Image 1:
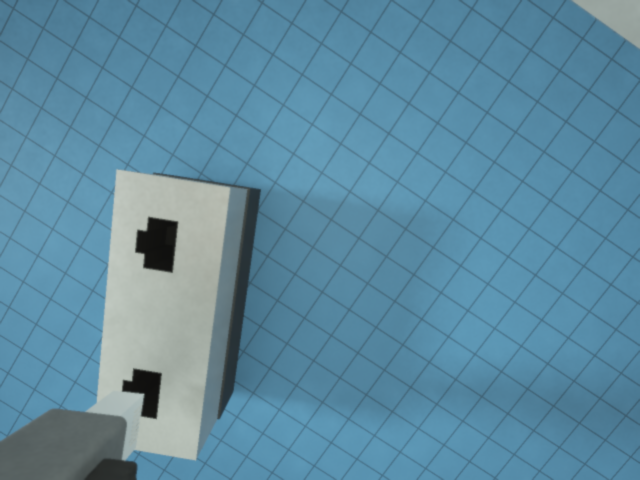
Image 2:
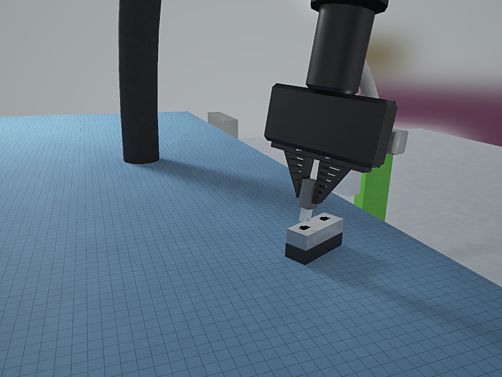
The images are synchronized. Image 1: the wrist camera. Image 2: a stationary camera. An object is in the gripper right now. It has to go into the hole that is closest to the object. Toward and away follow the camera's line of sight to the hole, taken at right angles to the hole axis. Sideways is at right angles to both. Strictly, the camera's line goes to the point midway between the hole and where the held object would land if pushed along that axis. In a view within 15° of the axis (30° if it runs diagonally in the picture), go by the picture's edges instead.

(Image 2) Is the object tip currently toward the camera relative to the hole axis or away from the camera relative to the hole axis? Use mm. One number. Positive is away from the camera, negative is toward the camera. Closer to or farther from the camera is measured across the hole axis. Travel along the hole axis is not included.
-1
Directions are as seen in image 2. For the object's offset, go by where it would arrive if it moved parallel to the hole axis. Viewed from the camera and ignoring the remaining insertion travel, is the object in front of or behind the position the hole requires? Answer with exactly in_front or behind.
in_front
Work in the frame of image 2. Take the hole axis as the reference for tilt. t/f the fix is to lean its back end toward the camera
true
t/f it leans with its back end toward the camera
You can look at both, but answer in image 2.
false
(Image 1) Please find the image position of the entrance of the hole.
(145, 393)
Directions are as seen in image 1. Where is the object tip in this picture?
(125, 418)
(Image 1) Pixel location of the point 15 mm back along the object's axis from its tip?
(82, 459)
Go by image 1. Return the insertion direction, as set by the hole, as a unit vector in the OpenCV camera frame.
[0.03, -0.12, 0.99]
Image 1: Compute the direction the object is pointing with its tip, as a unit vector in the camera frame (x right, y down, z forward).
[-0.04, 0.02, 1.00]
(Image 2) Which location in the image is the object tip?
(304, 220)
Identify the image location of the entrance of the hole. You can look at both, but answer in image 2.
(304, 227)
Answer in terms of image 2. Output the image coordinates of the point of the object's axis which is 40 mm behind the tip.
(312, 183)
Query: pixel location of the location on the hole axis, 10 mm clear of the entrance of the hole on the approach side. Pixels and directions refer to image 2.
(305, 218)
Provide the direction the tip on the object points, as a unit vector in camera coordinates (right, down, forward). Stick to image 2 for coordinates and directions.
[-0.16, 0.96, 0.24]
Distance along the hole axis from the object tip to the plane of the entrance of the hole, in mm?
8 mm
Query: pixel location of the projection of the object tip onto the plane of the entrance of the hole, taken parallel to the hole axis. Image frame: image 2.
(304, 228)
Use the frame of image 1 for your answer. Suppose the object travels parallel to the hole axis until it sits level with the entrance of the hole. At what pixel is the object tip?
(144, 397)
